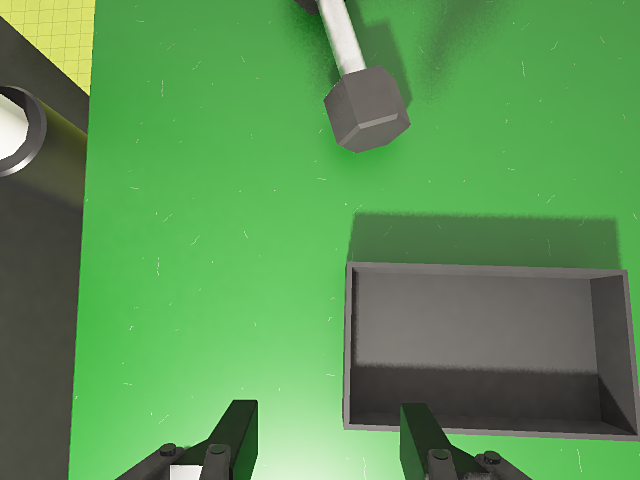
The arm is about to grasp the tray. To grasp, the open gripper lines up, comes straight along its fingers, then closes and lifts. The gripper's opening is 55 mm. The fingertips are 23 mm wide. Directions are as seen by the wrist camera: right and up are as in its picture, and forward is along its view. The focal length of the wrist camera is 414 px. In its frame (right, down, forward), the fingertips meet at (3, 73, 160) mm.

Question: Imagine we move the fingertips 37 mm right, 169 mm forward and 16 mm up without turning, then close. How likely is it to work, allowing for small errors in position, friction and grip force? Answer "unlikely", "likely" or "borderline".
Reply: likely

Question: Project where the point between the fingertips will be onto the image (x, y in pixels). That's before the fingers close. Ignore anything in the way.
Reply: (370, 311)
